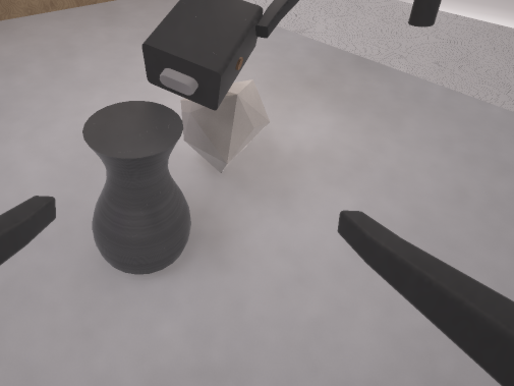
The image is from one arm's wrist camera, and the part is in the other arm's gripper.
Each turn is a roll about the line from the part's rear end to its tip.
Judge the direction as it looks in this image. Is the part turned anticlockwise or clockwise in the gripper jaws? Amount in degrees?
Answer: Clockwise, 13°

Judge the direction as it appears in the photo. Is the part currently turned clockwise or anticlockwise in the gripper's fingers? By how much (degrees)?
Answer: Clockwise, 13°

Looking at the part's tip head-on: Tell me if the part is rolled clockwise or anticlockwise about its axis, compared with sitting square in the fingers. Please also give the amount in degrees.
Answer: Clockwise, 13°

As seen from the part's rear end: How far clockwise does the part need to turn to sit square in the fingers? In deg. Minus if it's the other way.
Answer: 13
